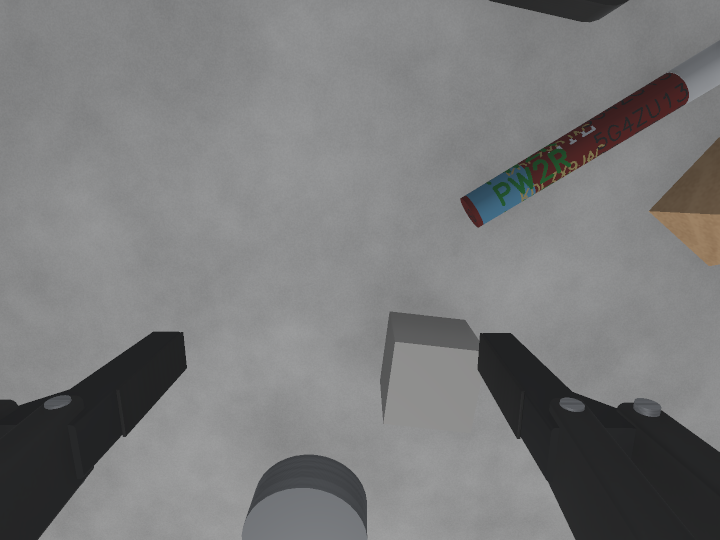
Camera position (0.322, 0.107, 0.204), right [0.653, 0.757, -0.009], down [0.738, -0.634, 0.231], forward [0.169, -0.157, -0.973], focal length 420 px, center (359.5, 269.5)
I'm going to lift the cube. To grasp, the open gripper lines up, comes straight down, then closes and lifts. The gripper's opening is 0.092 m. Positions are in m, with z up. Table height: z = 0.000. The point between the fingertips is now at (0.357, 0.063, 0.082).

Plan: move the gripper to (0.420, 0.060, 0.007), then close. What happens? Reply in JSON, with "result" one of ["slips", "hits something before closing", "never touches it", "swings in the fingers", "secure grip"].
{"result": "secure grip"}
